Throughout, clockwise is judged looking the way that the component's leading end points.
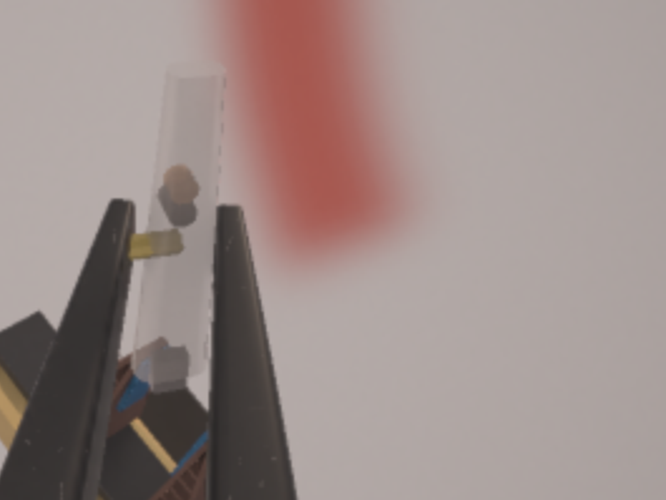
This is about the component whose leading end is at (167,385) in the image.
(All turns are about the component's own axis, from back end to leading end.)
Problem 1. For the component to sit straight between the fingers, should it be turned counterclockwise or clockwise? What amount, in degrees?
clockwise, 20 deg
